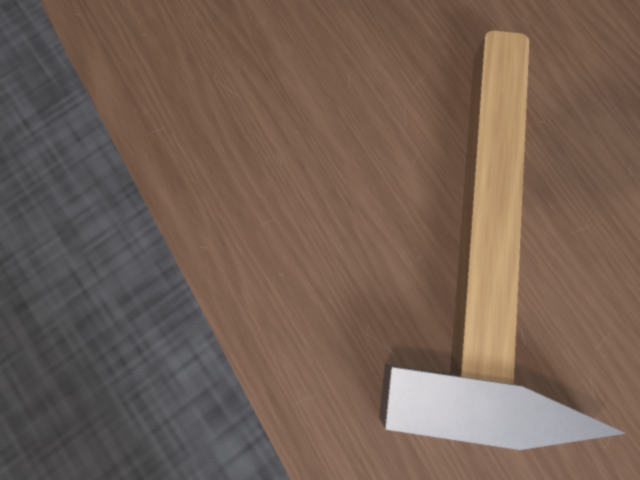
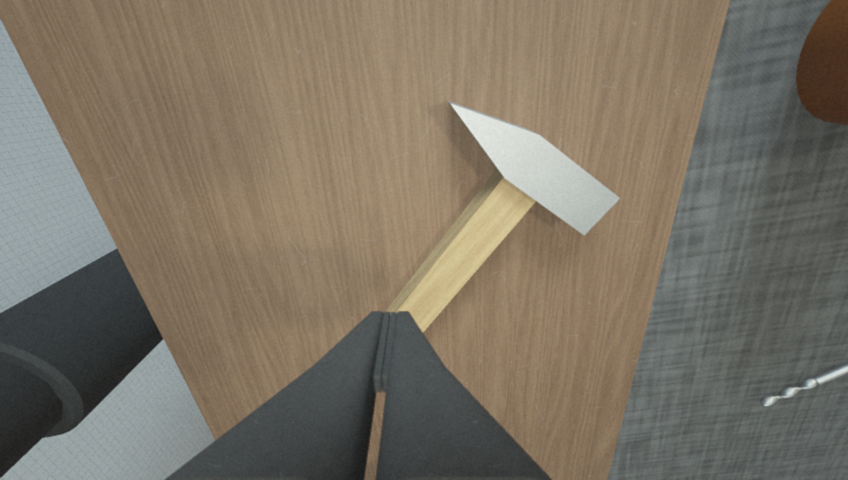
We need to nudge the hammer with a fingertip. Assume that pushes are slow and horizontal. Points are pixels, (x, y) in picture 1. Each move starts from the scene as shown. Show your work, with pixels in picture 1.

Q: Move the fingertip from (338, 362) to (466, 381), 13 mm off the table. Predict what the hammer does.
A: Center of mass: (475, 382)
The line of the push goes through the center of mass.
That leaves almost no lever to turn it.
Answer: It slides along with almost no turn.

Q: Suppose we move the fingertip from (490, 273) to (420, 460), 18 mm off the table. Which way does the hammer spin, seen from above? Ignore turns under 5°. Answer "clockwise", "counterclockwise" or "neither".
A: Center of mass: (475, 382)
Looking along the push, its line passes 12 mm right of the center of mass.
Pushing on the right turns it counterclockwise.
Answer: counterclockwise

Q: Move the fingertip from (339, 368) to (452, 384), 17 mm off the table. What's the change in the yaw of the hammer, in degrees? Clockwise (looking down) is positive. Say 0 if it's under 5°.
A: Center of mass: (475, 382)
Looking along the push, its line passes 2 mm right of the center of mass.
That leaves almost no lever to turn it.
Answer: 0

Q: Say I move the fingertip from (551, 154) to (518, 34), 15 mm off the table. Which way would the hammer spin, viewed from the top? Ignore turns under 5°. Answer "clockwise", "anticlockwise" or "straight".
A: Center of mass: (475, 382)
Looking along the push, its line passes 56 mm right of the center of mass.
The fingertip meets that side 74° from head-on, so it slides along it, and the force ends up near the center of mass.
Answer: straight
